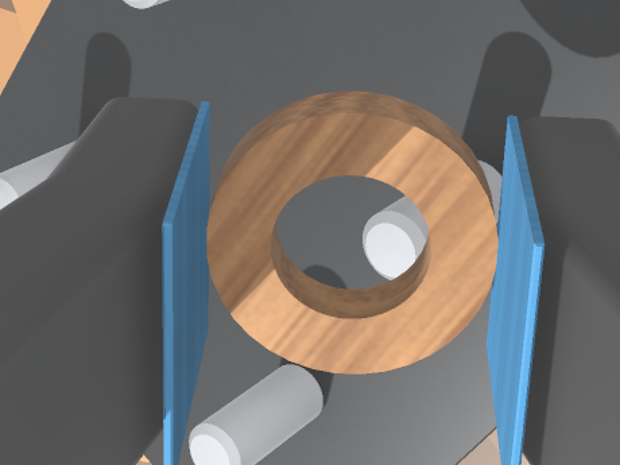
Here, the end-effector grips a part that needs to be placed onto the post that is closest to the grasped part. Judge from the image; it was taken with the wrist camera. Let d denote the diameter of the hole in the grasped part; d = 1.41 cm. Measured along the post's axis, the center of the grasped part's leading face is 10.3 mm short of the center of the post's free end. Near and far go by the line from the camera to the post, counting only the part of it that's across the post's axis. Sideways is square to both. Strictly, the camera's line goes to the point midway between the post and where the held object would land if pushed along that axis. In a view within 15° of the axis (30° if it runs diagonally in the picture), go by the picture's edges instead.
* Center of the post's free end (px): (390, 250)
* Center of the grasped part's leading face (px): (351, 221)
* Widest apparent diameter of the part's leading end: 280 px
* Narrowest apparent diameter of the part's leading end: 251 px
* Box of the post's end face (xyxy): [365, 223, 415, 277]
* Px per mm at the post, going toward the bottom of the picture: 10.1
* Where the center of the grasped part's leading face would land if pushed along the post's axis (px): (409, 186)
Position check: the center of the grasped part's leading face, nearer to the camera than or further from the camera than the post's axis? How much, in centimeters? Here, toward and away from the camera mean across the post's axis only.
0.6 cm nearer
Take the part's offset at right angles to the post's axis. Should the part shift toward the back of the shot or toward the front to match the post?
Toward the back
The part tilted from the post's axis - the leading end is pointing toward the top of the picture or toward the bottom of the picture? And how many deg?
21° up
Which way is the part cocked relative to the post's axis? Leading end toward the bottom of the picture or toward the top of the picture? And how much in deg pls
21° up
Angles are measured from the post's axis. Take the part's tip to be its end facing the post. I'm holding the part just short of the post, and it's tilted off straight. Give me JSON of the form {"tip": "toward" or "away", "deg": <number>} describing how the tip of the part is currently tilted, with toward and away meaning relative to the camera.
{"tip": "away", "deg": 23}
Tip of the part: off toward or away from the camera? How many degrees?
Away, 23°
